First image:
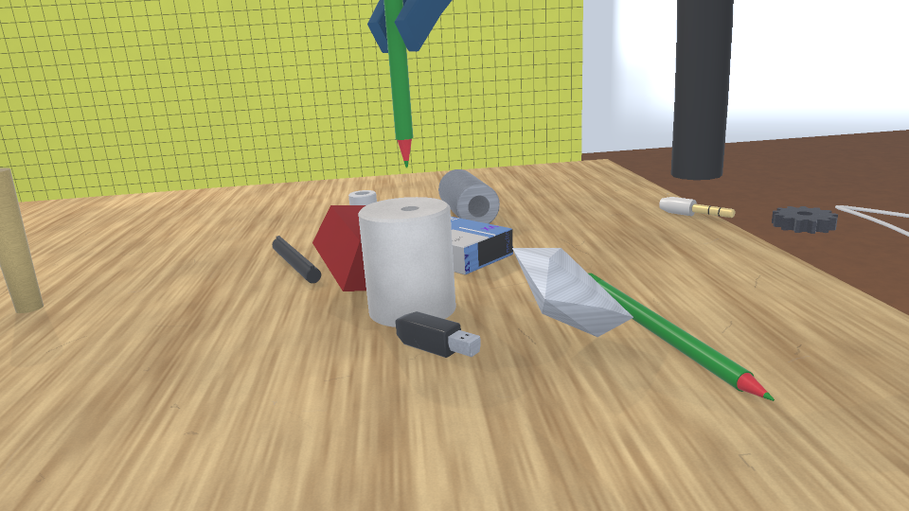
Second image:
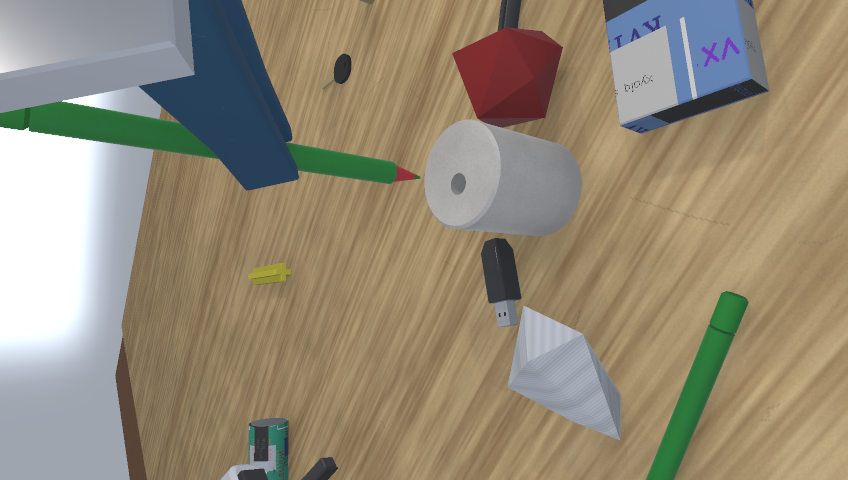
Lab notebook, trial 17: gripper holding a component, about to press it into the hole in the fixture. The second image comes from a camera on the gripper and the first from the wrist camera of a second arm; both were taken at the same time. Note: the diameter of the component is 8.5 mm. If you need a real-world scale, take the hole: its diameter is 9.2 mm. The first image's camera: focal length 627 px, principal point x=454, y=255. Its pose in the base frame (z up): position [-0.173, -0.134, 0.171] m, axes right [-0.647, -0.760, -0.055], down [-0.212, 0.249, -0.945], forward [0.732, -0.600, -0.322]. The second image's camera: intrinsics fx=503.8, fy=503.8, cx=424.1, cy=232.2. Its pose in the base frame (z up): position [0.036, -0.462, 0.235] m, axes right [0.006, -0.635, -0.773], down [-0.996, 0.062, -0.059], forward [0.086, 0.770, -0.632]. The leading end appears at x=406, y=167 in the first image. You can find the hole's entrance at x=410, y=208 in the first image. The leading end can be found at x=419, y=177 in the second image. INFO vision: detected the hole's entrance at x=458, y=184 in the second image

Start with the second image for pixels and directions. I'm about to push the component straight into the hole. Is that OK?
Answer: Yes. It's lined up and straight, so guide it straight in.
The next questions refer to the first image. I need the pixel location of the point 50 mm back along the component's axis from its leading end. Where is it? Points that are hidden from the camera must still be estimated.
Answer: x=398, y=60
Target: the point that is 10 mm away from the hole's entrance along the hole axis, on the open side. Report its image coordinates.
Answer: x=408, y=188
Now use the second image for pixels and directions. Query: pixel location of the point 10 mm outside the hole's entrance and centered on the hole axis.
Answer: x=440, y=181
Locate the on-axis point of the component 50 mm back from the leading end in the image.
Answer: x=300, y=158
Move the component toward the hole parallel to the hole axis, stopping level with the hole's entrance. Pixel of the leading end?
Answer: x=458, y=183
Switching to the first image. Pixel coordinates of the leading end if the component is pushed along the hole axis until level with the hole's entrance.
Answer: x=410, y=208
